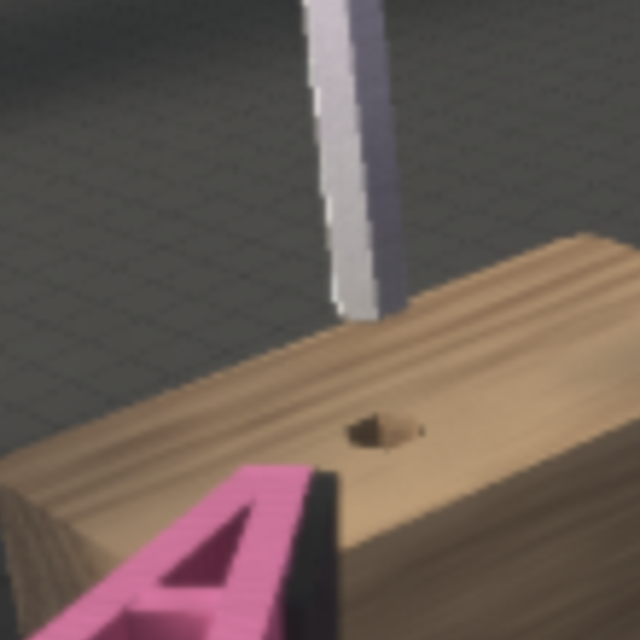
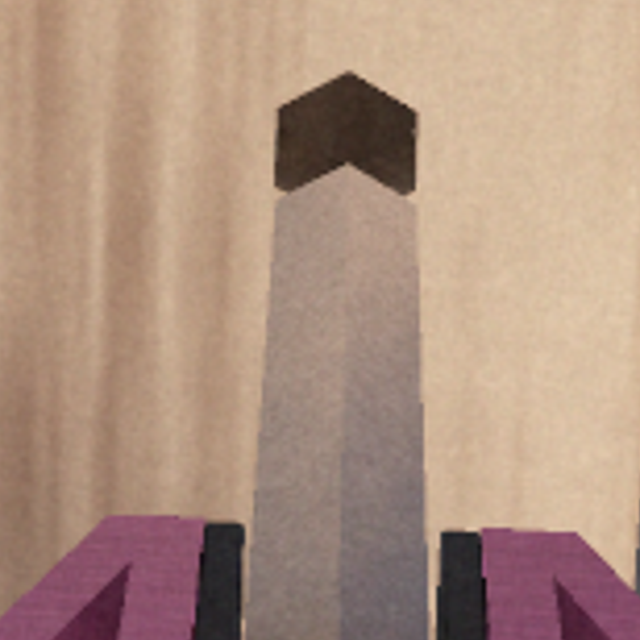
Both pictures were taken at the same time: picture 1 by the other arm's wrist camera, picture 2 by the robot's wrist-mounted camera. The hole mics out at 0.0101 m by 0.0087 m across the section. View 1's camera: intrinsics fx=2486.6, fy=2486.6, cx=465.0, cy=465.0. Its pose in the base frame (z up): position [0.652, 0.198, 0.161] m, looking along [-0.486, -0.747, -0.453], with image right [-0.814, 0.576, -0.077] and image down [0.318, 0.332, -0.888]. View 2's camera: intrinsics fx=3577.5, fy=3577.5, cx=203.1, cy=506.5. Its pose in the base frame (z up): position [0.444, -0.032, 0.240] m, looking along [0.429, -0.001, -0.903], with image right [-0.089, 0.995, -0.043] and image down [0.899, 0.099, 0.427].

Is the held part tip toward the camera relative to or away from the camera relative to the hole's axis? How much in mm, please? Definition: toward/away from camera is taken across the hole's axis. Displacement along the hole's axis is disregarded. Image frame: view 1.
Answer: away, 0.1 mm

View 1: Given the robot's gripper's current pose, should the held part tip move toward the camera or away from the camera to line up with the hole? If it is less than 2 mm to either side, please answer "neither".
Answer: neither
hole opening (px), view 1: x=384, y=431
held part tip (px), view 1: x=373, y=309
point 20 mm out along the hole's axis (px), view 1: x=367, y=273
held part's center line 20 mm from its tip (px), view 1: x=356, y=143
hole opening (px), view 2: x=346, y=149
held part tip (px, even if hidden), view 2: x=344, y=237
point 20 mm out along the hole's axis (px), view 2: x=343, y=270
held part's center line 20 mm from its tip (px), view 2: x=341, y=374
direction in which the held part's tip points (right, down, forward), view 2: [0.04, -0.42, 0.90]
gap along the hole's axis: 15.4 mm
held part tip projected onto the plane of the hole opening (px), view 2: x=346, y=146
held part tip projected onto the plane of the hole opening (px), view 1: x=385, y=430

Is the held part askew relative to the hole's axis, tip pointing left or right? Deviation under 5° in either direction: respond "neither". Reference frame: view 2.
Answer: neither
